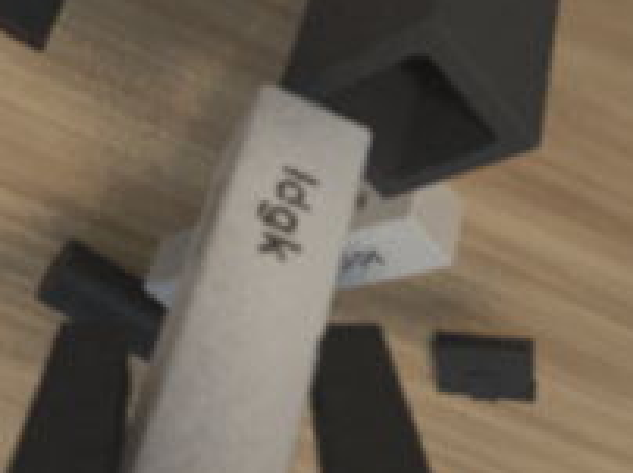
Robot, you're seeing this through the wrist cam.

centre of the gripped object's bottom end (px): [296, 140]
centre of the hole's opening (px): [405, 121]
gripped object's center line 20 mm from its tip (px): [261, 255]
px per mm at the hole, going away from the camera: 5.5
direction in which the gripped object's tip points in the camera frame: [0.26, -0.81, 0.52]
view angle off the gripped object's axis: 48°
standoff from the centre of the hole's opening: 0.3 mm
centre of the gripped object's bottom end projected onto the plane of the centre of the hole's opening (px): [296, 138]
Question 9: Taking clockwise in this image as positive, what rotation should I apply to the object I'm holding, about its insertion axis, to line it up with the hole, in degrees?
+26°
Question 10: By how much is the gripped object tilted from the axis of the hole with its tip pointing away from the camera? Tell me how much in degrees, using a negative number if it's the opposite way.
1
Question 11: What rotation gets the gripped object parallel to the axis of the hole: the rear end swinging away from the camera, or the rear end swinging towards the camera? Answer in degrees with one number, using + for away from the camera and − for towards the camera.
1
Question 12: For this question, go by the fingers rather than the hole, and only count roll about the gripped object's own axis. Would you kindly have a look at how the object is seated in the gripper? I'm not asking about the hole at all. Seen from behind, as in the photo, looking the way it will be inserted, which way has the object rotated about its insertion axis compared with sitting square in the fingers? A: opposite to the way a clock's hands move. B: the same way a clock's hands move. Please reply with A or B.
B
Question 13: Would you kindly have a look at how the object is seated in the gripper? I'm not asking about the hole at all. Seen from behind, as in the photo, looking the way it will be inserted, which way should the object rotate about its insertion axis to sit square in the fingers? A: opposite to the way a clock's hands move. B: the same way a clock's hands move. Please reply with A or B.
A
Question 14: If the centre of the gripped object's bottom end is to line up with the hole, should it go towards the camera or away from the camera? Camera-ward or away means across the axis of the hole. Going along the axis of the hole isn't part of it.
towards
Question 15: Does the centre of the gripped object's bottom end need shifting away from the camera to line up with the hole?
no
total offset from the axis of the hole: 15.8 mm
